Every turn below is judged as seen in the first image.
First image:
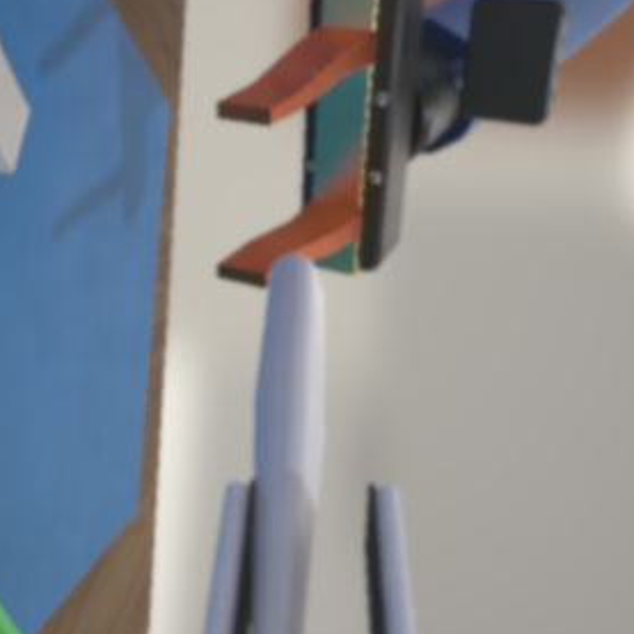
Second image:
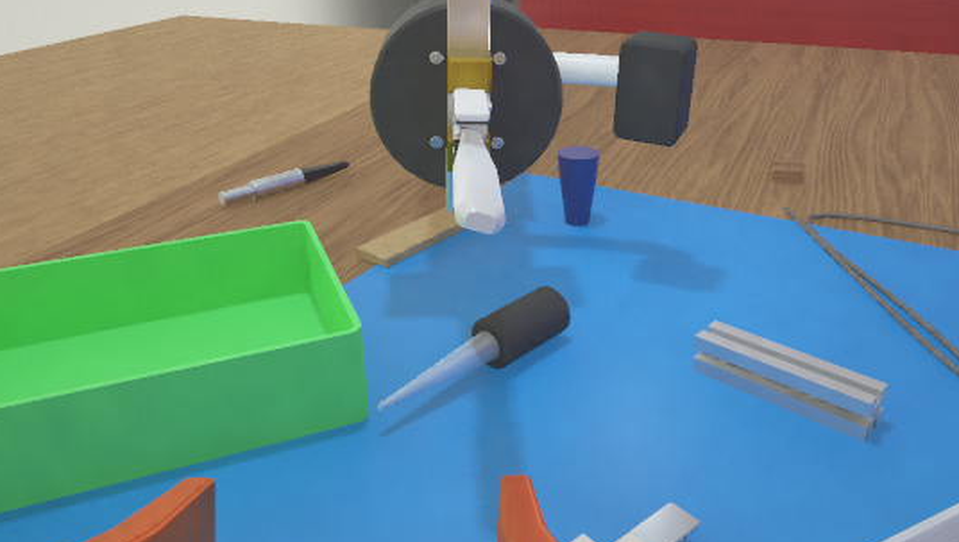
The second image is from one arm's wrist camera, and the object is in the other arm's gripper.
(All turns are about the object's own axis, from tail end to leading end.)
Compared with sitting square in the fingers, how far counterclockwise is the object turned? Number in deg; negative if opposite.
+16
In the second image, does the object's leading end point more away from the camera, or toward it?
toward
